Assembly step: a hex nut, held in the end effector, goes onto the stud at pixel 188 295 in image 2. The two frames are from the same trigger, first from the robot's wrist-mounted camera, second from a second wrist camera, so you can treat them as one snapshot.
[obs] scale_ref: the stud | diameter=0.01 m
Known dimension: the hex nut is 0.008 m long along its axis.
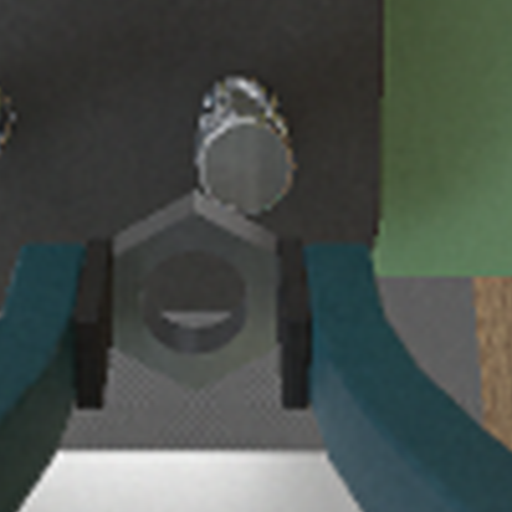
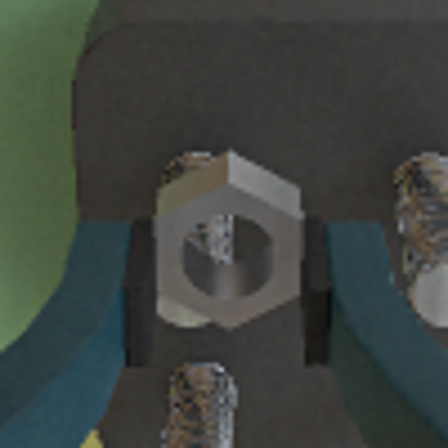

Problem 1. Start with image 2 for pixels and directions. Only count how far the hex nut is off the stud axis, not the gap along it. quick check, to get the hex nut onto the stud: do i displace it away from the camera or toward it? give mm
away from the camera, 11 mm

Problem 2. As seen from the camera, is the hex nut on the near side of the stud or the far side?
near
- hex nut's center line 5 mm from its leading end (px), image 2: (229, 243)
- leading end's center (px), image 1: (196, 277)
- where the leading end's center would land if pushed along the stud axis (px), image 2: (230, 214)
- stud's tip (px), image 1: (246, 167)
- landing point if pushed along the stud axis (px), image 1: (196, 272)
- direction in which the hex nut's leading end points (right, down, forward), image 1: [0.00, -0.30, 0.95]
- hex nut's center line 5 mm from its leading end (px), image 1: (195, 292)
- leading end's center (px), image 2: (229, 222)
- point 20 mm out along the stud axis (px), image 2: (180, 390)

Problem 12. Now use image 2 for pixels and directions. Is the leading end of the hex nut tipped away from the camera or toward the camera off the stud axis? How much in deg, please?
2° away
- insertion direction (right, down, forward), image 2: [0.01, -0.50, 0.86]
